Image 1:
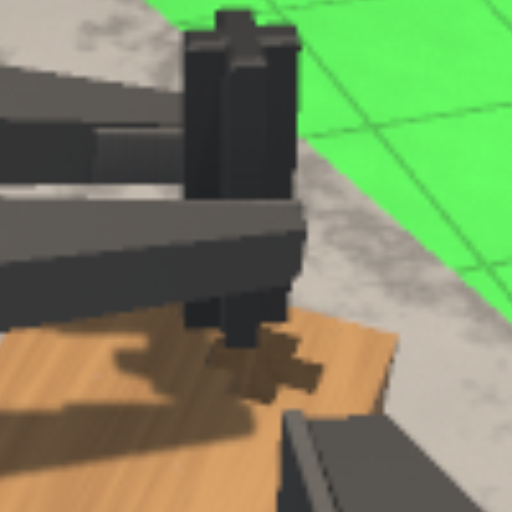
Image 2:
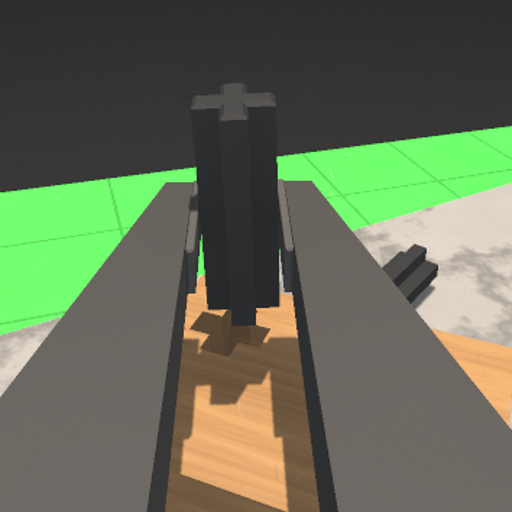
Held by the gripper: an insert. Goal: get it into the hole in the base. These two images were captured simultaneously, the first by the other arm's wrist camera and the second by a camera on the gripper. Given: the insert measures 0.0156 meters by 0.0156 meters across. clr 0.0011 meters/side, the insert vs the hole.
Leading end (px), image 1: (234, 319)
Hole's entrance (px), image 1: (264, 365)
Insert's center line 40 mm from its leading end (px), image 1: (239, 91)
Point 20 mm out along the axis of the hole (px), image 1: (280, 264)
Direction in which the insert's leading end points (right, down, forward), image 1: [0.04, 0.79, 0.61]
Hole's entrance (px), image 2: (229, 328)
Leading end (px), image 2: (243, 303)
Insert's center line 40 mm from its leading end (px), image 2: (235, 142)
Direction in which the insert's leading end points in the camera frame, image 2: [0.03, 0.88, 0.46]
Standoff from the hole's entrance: 1.19 cm
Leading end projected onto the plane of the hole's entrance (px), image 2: (244, 346)
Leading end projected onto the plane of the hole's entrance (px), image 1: (226, 379)
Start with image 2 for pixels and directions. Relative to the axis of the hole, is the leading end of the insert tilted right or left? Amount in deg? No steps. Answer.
Right, 2°
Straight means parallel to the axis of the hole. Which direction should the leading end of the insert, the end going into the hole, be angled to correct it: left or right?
left
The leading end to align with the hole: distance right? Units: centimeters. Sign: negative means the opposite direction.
-0.32
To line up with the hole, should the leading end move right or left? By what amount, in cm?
Left, 0.32 cm
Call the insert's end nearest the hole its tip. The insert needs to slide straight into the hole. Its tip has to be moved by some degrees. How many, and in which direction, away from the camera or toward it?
5 degrees, toward the camera.
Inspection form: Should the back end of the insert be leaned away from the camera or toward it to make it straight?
The back end should be leaned 5° away from the camera.
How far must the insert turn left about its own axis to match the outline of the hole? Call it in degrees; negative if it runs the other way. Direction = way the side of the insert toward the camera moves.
24
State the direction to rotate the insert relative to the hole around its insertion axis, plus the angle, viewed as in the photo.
clockwise, 24°
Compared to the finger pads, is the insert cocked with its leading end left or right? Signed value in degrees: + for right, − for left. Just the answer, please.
2
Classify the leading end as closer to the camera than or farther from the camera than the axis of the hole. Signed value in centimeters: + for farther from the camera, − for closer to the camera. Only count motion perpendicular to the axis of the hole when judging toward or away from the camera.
-0.64
